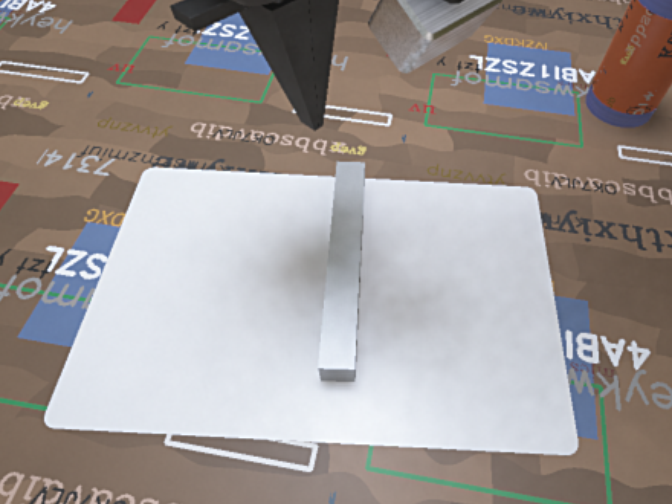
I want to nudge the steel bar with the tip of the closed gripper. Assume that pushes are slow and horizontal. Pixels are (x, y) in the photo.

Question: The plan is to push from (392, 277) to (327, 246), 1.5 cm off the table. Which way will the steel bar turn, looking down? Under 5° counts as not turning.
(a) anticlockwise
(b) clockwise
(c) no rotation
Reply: c
